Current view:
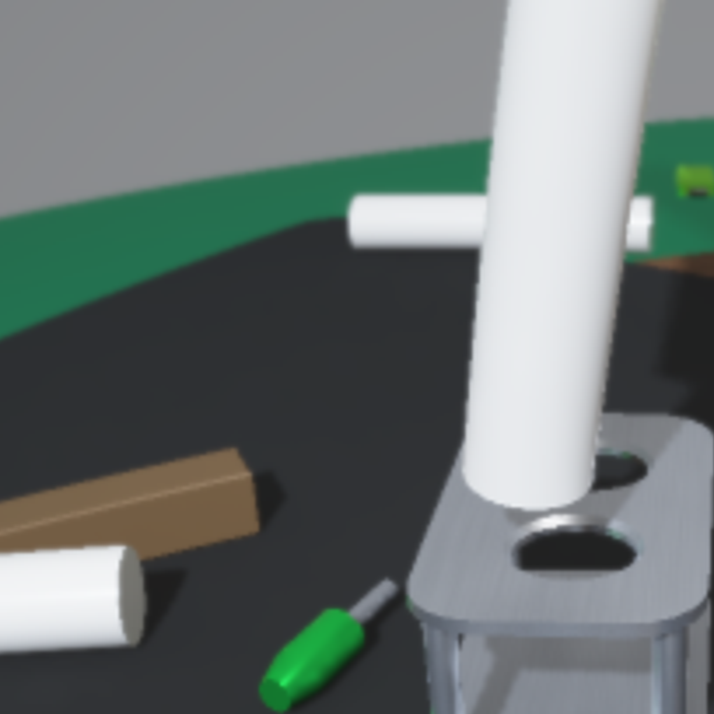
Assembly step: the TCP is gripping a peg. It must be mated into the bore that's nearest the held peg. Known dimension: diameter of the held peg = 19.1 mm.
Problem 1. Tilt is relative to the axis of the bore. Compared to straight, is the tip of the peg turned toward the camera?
No

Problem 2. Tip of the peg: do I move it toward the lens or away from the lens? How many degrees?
Toward the lens, 7°

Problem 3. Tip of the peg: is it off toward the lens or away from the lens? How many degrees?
Away from the lens, 7°

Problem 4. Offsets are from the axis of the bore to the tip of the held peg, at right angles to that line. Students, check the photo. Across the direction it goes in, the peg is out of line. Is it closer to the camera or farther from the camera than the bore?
Closer

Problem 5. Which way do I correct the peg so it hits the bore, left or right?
right

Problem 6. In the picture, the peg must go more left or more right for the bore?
More right

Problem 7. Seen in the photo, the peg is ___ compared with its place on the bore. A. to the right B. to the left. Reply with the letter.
B

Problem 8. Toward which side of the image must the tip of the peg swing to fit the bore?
Right

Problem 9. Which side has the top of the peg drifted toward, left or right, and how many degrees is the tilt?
Right, 7°

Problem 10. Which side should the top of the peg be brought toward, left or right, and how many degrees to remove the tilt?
Left, 7°
